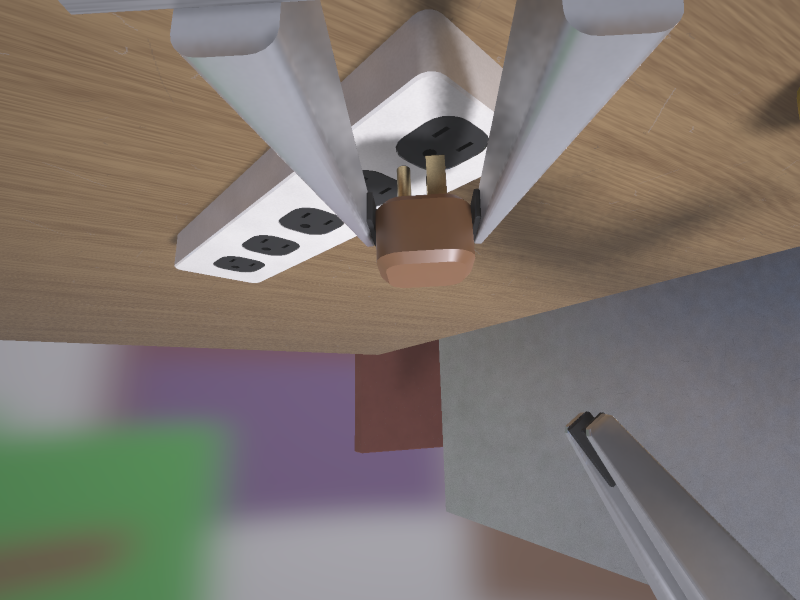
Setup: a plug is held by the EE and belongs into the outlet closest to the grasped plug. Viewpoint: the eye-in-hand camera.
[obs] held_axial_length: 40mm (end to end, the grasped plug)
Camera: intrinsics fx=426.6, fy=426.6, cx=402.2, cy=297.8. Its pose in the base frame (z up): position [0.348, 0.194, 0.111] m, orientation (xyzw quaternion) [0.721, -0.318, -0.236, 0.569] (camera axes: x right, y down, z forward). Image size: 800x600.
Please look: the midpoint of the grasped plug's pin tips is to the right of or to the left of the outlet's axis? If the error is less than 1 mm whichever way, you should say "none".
left
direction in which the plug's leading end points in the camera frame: [-0.04, -0.96, 0.26]

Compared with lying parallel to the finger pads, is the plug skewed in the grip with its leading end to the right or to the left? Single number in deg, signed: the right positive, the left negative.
-2
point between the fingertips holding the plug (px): (423, 232)

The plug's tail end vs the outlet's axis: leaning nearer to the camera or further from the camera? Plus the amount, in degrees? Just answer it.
nearer, 1°

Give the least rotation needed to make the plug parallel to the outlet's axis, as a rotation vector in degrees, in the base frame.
[0, -2, 0]
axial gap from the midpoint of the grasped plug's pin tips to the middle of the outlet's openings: 8 mm
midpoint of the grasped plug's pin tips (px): (420, 167)
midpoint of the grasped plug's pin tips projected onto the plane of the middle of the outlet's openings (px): (419, 147)
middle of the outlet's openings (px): (441, 146)

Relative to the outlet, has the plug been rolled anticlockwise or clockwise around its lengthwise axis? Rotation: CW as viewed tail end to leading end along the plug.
clockwise

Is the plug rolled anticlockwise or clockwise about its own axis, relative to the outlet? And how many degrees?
clockwise, 43°
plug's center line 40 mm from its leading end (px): (426, 275)

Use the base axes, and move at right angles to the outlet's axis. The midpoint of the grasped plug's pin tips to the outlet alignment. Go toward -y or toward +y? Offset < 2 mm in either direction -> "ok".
-y

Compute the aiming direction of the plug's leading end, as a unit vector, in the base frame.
[-0.03, 0.00, -1.00]

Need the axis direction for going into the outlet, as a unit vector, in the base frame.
[0.00, 0.00, -1.00]
